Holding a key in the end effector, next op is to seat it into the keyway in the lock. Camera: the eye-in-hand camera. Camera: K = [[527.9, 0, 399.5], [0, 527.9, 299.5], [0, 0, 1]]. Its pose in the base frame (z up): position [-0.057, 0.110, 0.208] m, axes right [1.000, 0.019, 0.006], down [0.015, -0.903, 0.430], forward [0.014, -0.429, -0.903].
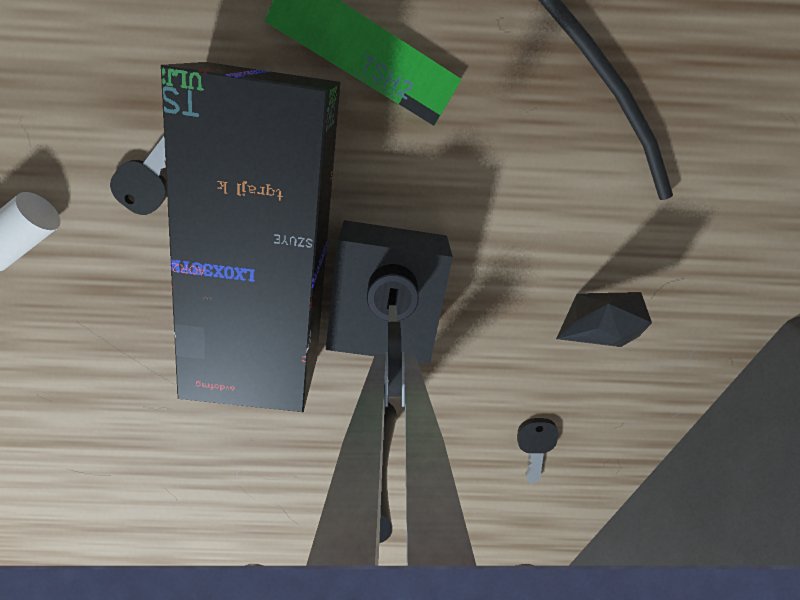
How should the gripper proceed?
Roll the key 9° clockwise, as seen from its back end. Shift the key 3.9 mm to the far side. Then push it straight in.

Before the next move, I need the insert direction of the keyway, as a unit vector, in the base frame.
[0.00, 0.00, -1.00]

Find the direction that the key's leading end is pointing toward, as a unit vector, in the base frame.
[-0.02, -0.02, -1.00]

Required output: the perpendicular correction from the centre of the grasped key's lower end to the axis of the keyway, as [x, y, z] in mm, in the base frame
[0.0, -3.9, 0.0]

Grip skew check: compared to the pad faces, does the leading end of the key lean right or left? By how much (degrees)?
2° left

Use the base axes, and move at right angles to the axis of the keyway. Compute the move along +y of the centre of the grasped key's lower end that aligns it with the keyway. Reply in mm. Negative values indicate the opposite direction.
-3.9

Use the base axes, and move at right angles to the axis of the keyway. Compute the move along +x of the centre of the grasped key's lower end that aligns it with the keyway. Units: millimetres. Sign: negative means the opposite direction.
0.0

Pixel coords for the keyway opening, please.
(392, 298)

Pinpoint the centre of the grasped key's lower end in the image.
(392, 312)

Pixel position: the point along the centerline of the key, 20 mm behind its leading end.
(393, 341)

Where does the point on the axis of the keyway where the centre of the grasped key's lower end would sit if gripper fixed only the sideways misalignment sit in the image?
(392, 322)
